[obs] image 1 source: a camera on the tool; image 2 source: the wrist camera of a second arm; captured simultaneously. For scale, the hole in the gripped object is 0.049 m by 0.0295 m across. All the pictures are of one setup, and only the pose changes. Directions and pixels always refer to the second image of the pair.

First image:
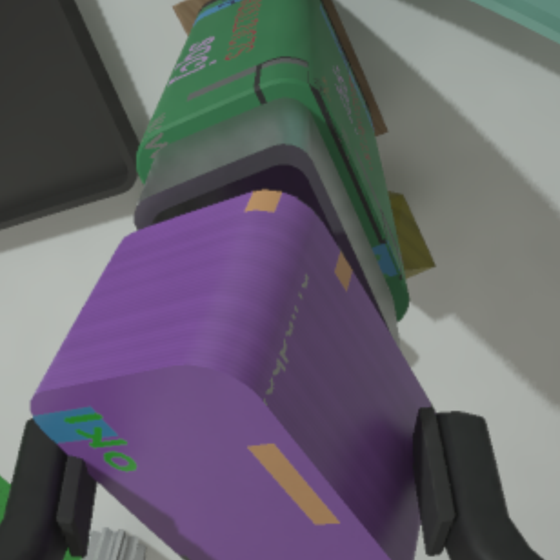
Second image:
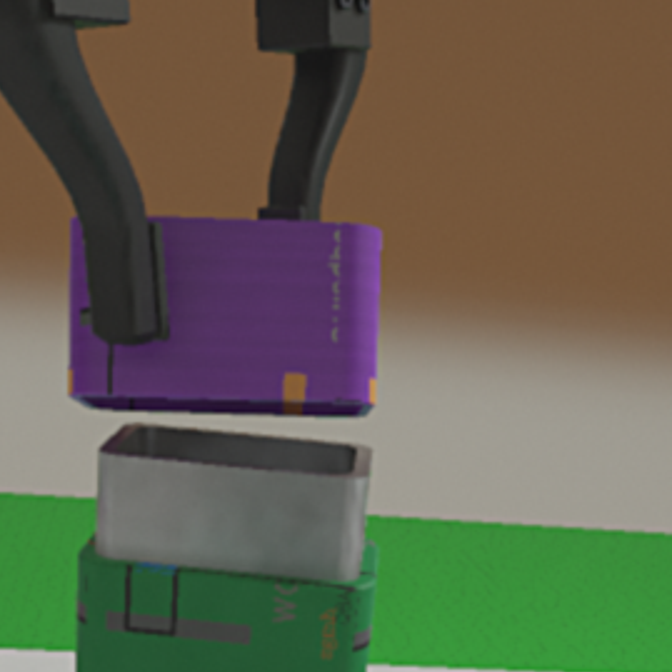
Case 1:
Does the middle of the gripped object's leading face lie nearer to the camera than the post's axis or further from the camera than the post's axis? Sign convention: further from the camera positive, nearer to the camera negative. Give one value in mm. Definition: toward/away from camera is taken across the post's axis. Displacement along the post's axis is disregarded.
0.4

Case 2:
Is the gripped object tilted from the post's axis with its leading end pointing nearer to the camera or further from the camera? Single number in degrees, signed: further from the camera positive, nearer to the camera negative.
-16

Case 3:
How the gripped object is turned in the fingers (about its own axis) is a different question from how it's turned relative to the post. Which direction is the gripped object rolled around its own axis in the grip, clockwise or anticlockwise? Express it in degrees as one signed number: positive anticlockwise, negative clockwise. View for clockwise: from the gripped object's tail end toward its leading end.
31

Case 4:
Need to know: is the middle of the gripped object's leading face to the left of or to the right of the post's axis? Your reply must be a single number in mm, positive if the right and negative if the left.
-3.3

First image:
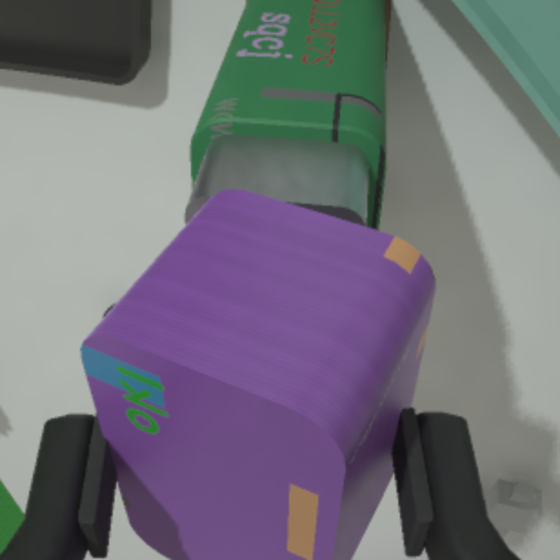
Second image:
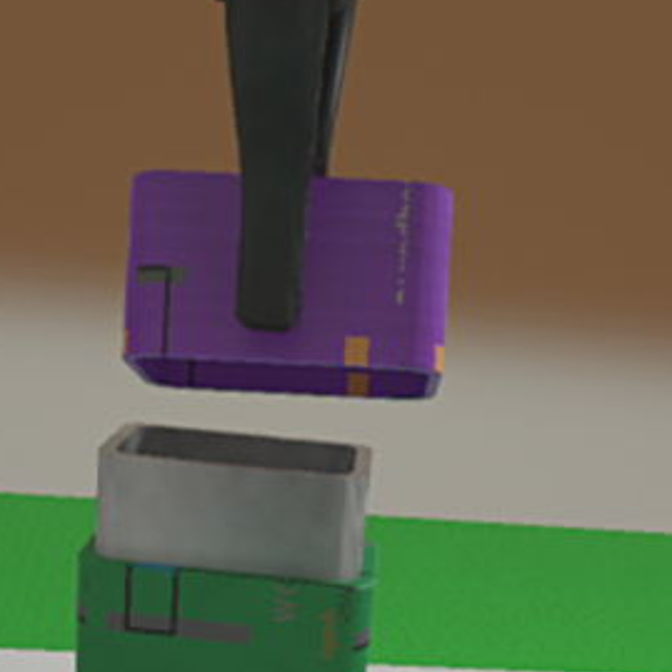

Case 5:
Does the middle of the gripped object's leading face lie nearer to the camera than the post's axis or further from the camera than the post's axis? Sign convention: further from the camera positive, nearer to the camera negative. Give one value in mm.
-8.2

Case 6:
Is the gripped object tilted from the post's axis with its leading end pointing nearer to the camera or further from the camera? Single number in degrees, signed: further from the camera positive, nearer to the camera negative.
-20

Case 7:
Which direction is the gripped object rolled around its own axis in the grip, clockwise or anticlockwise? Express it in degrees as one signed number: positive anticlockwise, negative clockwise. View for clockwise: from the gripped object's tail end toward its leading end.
1

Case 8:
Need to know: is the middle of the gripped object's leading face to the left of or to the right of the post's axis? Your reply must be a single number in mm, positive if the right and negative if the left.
7.0

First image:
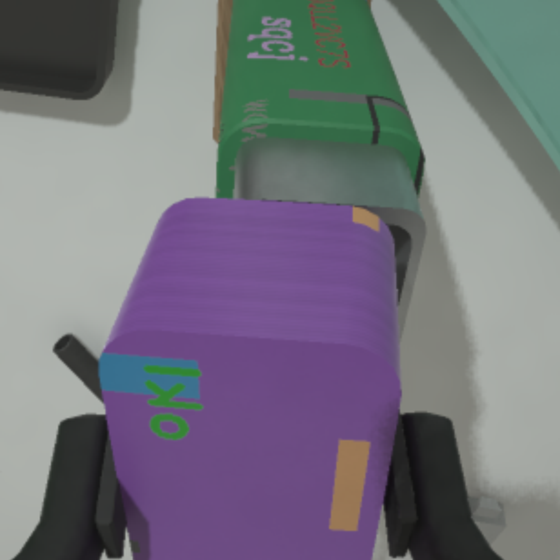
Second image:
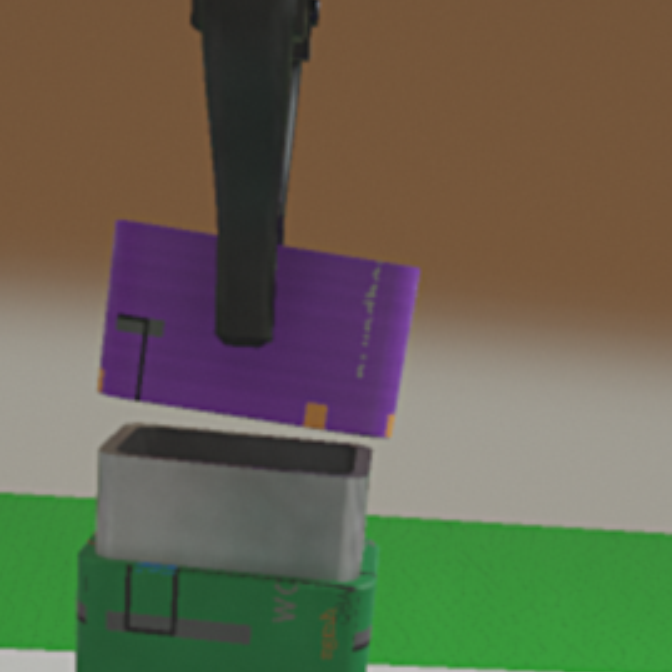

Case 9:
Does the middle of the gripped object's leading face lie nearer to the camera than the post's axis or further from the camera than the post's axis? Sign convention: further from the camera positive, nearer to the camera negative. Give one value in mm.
7.0

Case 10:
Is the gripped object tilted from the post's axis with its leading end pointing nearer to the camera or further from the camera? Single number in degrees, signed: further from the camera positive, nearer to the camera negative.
-6

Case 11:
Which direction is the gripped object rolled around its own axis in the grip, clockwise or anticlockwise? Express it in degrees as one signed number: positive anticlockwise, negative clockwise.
0

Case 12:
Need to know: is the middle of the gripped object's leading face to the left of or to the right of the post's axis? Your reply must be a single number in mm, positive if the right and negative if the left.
0.8

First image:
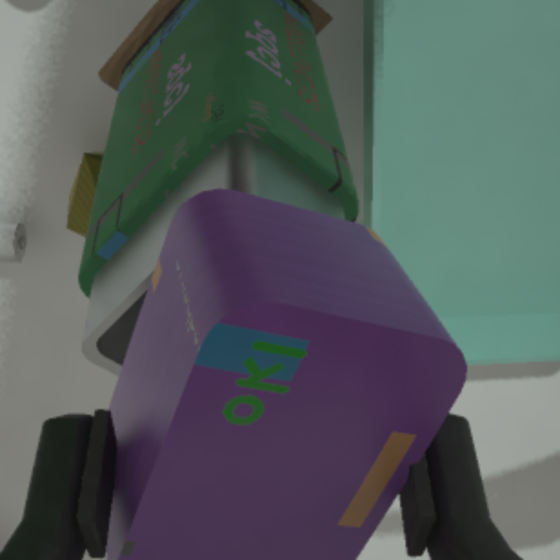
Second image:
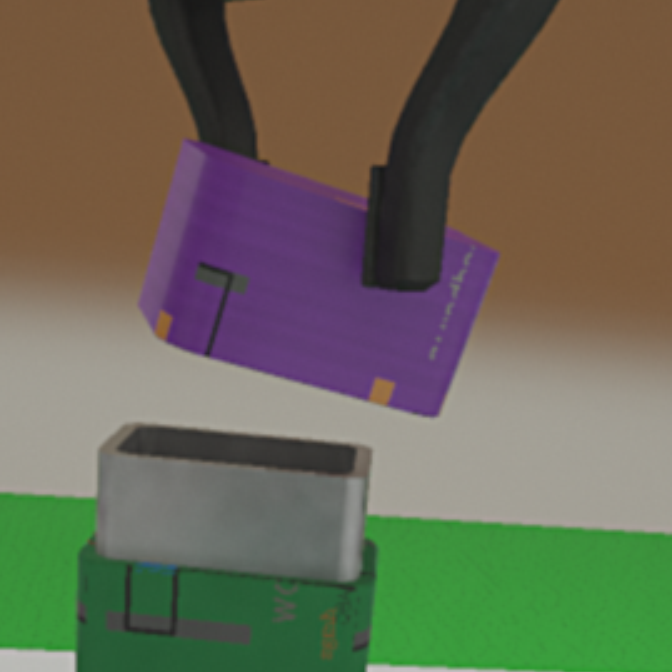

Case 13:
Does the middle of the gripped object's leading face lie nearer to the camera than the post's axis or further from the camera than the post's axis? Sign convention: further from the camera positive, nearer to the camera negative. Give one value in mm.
0.7

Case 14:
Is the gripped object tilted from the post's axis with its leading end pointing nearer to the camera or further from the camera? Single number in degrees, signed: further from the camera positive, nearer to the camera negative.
2

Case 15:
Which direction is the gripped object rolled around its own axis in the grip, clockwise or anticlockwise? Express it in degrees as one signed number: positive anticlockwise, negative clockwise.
-21

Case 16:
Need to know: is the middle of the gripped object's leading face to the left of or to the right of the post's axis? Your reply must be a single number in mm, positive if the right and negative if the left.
7.4

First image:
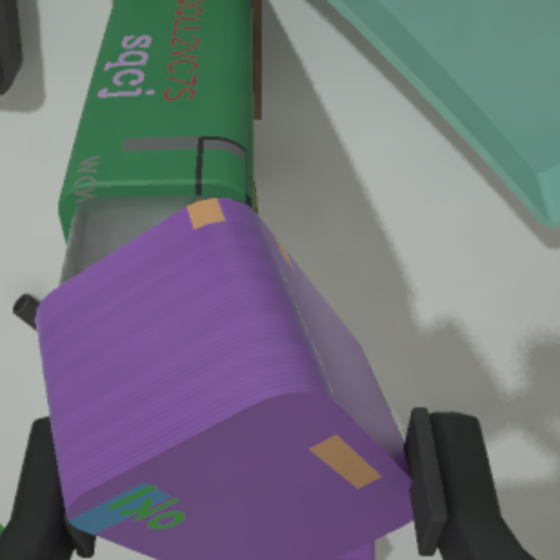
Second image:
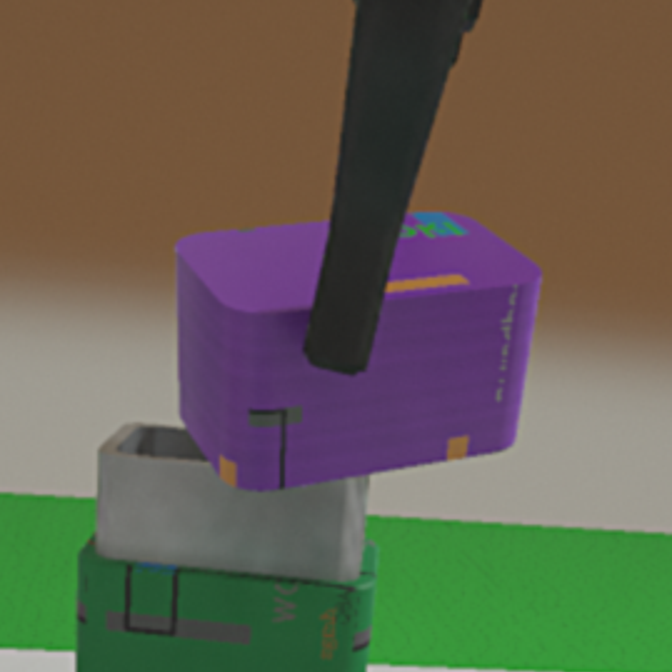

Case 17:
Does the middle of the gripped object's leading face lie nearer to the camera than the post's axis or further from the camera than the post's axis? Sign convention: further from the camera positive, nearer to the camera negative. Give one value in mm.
-12.9

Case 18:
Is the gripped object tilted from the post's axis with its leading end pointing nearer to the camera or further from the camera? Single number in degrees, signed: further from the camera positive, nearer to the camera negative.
16

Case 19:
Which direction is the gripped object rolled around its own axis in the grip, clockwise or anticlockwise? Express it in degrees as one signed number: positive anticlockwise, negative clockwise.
27

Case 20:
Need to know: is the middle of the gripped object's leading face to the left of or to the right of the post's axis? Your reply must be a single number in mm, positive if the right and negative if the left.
18.3

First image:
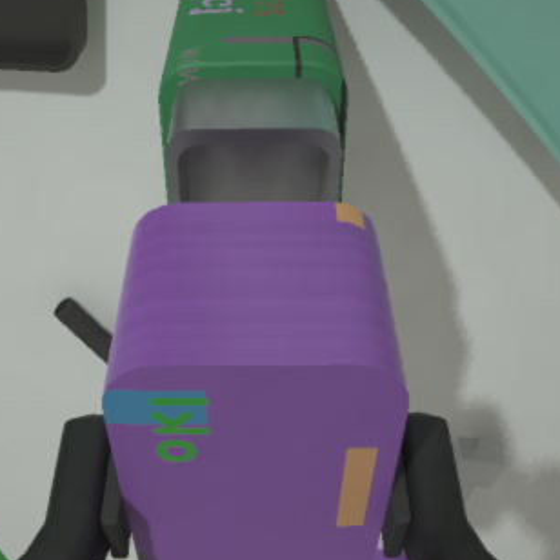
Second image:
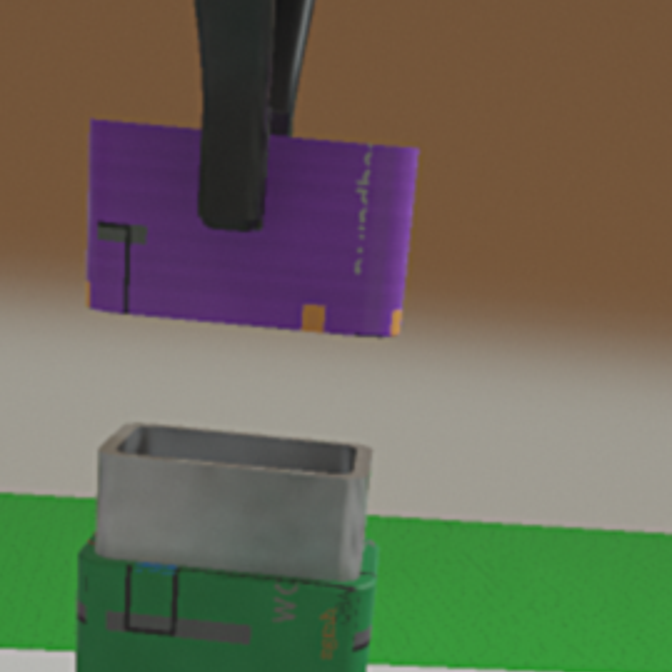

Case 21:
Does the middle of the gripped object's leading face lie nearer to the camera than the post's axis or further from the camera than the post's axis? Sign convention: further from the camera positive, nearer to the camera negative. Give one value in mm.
0.0

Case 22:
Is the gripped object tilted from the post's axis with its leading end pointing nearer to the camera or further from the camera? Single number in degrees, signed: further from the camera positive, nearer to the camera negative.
0

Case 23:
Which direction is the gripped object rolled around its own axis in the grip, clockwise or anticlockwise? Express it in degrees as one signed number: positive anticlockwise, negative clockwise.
0

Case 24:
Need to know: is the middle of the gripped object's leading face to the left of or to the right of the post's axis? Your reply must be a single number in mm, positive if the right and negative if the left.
0.0
